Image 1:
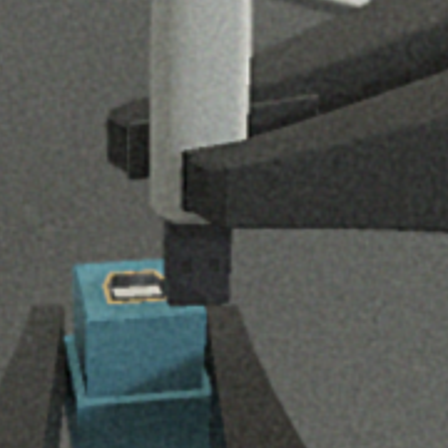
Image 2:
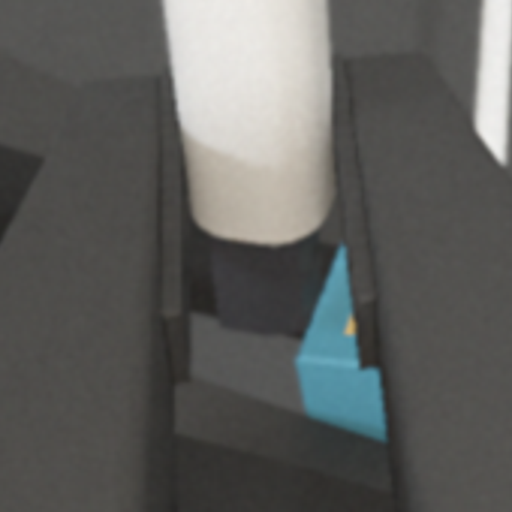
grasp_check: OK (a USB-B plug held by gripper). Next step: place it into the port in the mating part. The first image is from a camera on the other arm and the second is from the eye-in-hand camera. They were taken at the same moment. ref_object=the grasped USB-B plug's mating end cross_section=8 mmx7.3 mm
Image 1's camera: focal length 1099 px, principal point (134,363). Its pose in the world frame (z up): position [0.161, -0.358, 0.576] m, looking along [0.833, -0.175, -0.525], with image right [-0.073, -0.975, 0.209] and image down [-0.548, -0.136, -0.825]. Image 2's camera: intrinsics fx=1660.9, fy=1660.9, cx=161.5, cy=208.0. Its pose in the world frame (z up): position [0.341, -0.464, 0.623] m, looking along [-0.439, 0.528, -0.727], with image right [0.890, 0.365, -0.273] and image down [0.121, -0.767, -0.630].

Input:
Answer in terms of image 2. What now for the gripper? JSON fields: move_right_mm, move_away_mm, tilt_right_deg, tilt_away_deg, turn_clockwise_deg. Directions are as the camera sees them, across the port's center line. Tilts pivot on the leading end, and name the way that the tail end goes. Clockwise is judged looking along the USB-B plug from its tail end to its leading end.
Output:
{"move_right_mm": 11.5, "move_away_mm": 1.7, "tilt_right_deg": -5, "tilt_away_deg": 2, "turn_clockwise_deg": -1}
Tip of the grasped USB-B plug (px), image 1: (193,295)
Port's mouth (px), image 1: (137,286)
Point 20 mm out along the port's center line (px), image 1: (139,152)
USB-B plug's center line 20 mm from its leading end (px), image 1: (197,147)
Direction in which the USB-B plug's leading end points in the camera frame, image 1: [0.00, 0.88, 0.47]
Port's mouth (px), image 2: (405,302)
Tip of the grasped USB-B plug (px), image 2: (273,305)
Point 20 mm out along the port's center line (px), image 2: (379,123)
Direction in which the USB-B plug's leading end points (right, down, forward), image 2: [0.11, 0.76, 0.64]
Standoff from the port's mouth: 3.8 mm
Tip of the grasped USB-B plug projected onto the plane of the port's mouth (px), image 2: (280,336)
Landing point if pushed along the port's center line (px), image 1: (192,319)

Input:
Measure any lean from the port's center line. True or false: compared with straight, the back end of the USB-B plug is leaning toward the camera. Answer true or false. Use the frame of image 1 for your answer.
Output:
false

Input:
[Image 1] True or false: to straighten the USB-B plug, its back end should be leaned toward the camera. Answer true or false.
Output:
true

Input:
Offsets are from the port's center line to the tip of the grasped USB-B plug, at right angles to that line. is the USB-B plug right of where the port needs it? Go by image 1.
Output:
yes

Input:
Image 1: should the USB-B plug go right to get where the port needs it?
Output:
no
